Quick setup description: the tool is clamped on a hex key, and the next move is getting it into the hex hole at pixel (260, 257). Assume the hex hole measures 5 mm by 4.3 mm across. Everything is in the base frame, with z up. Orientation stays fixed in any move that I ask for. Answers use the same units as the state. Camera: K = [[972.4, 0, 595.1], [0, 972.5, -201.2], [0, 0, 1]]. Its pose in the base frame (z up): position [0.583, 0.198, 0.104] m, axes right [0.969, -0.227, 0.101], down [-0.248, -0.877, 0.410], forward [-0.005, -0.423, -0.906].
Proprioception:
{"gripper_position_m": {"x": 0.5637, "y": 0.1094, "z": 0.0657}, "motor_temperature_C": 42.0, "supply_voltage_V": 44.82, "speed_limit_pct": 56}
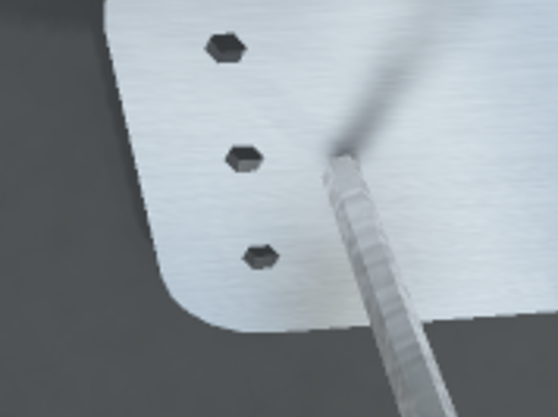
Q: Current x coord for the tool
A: 0.5637 m
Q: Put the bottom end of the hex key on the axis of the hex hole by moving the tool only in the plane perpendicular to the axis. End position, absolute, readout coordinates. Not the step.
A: {"x": 0.5485, "y": 0.0973, "z": 0.0657}
